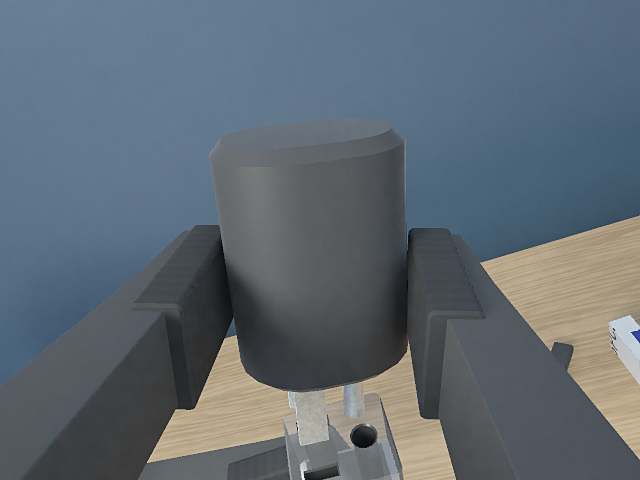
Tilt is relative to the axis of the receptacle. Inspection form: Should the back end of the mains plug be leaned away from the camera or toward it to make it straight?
The back end should be leaned 14° toward the camera.
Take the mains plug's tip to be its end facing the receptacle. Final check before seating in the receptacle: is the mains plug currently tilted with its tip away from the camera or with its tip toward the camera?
It is tilted with its tip 14° toward the camera.
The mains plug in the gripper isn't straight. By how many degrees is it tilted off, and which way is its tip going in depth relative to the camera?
14°, tip toward the camera
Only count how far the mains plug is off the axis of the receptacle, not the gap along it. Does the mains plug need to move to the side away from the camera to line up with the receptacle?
No
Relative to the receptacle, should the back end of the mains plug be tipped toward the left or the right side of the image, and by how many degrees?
Toward the left side, 9 degrees
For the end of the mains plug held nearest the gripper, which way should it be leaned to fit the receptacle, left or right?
left
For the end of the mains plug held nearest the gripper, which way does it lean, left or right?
right
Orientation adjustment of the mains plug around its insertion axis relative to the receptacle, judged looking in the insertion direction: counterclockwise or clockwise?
clockwise
